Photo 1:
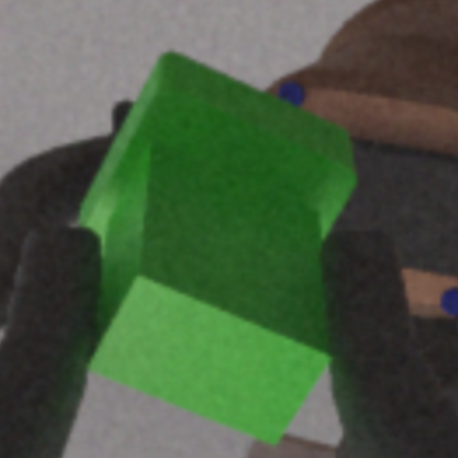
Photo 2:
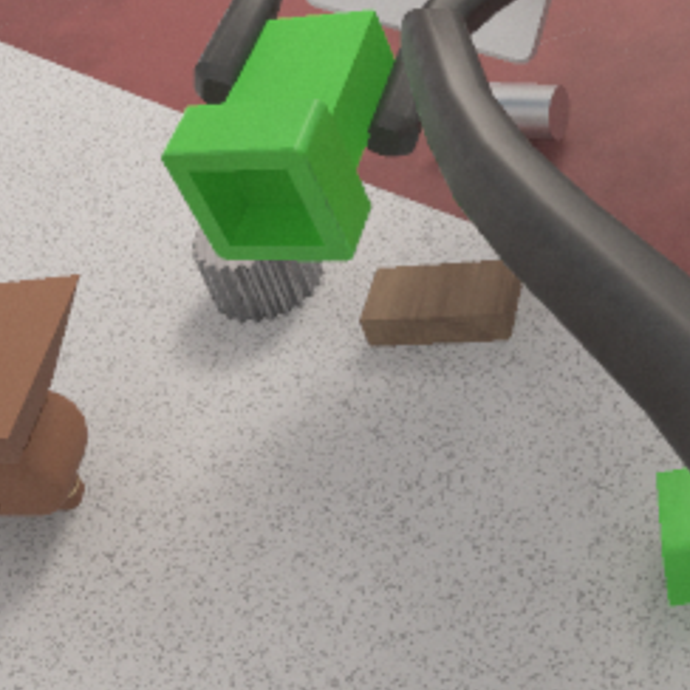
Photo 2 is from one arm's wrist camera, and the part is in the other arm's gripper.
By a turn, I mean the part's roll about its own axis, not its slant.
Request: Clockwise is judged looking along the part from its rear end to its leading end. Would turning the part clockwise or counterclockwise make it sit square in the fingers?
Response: Counterclockwise
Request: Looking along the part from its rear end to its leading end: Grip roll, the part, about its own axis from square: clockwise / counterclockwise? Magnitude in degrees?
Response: Clockwise, 25.3°
